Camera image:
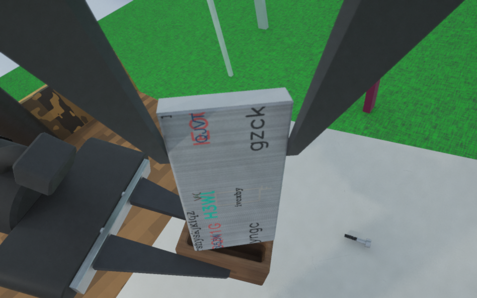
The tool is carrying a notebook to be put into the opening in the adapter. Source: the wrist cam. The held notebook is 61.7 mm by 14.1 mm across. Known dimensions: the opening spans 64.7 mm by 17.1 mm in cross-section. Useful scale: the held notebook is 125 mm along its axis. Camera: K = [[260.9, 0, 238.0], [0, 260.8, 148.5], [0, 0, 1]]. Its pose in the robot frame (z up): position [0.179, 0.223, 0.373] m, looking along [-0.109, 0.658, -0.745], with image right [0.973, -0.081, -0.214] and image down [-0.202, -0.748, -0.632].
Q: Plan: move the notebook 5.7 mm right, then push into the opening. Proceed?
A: Not yet. That move goes the wrong way. Swing the notebook's rear end 5 degrees right and 7 degrees toward the camera, pivoting on its tip. Turn it 20 degrees clockwise, as seen from its rear end. Shift the notebook 5.7 mm left. Then push it straight in.

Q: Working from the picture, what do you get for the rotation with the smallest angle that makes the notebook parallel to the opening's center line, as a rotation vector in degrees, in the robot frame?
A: [7, 4, -2]

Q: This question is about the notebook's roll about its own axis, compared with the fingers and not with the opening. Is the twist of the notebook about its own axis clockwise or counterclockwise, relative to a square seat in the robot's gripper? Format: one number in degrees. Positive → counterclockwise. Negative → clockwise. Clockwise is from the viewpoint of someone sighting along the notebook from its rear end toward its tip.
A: +4

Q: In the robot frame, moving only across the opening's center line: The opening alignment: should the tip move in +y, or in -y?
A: +y

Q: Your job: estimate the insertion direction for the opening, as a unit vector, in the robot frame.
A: [-0.28, 0.02, -0.96]
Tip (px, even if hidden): x=234, y=237
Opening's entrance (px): x=226, y=242
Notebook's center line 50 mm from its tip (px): x=231, y=198
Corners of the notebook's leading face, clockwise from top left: x=195, y=236, x=270, y=225, x=274, y=239, x=195, y=250
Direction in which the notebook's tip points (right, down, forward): [0.02, 0.74, 0.67]
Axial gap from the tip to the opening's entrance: 13.2 mm
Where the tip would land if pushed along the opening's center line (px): x=233, y=244
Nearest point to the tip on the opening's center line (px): x=227, y=236
